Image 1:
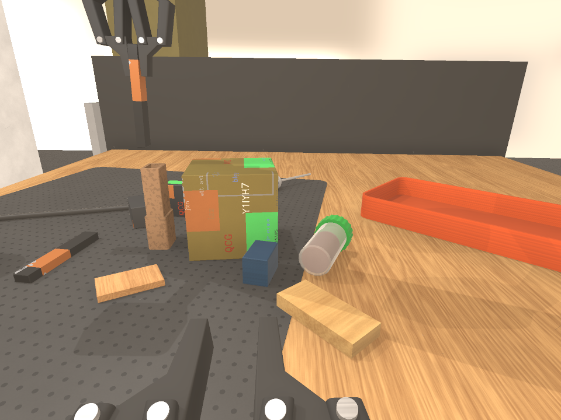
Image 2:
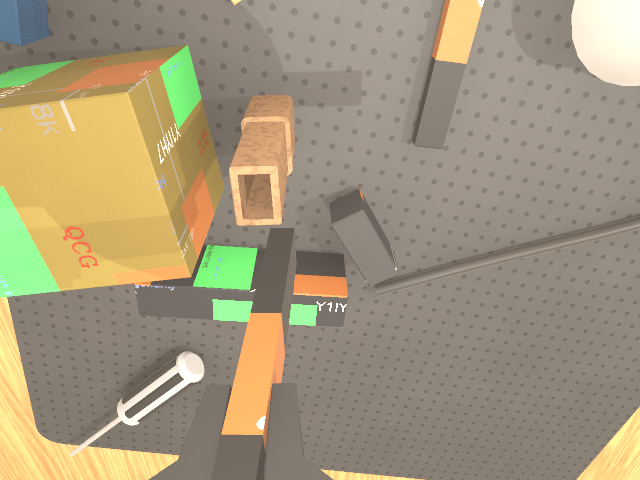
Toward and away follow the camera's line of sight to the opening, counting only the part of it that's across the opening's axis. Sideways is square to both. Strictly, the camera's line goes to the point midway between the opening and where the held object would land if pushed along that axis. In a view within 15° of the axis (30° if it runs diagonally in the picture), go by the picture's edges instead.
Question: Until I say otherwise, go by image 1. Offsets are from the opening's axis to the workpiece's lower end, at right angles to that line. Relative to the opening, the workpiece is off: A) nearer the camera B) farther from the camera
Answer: B

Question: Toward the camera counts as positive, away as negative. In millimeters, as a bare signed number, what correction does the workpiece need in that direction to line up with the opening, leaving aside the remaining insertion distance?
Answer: 12.3

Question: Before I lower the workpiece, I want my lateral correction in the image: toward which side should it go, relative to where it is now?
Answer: The right.

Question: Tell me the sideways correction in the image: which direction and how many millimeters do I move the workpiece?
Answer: Right, 5.9 mm

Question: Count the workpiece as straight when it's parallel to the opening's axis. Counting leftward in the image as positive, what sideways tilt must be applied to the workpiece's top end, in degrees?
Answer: 2.3°
